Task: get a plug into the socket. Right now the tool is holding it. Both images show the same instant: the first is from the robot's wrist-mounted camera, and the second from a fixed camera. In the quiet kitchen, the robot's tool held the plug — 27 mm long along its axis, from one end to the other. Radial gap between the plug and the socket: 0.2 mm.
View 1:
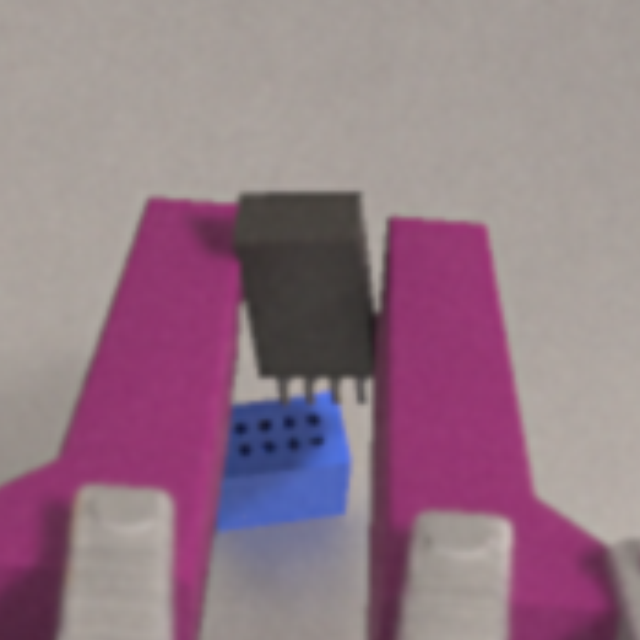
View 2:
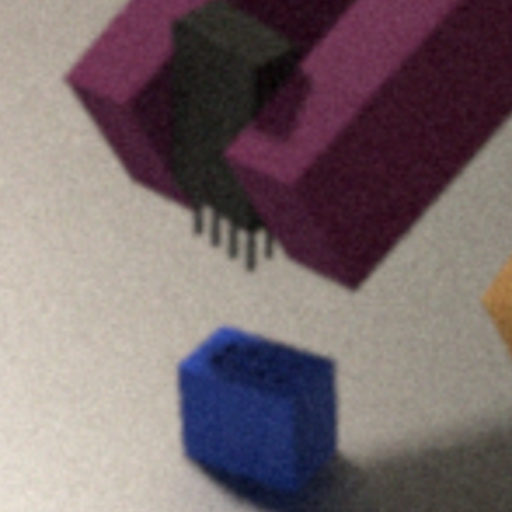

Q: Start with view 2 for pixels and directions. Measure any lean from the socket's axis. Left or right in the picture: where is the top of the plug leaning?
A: Right

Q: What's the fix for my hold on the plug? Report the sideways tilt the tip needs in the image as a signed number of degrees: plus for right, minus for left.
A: 2.7°

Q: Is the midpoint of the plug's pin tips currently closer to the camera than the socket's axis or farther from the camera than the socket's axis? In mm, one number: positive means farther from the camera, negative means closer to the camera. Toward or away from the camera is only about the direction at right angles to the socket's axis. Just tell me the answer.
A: 4.2

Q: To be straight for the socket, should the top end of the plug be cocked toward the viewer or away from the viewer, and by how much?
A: Away from the viewer, 8.9°

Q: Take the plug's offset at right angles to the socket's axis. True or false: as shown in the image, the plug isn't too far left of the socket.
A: False

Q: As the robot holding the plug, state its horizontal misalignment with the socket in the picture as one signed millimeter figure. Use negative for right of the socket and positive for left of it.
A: +1.7 mm

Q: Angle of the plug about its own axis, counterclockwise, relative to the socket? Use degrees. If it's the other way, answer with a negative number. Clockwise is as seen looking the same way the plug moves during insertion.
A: -13.6

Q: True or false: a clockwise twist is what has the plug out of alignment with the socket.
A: True
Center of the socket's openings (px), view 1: (279, 434)
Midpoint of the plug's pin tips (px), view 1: (324, 390)
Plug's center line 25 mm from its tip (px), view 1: (299, 227)
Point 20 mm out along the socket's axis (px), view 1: (285, 329)
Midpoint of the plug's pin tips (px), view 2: (233, 244)
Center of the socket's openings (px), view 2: (256, 362)
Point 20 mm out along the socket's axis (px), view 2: (248, 195)
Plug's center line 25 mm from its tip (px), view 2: (235, 45)
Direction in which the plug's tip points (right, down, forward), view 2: [-0.07, 0.75, 0.66]
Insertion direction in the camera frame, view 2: [-0.01, 0.84, 0.54]
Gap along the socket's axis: 11.8 mm
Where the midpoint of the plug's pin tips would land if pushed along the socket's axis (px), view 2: (238, 341)
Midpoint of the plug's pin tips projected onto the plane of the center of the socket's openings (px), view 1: (318, 450)

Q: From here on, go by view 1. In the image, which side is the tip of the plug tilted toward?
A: Right

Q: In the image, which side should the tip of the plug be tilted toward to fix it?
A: Left
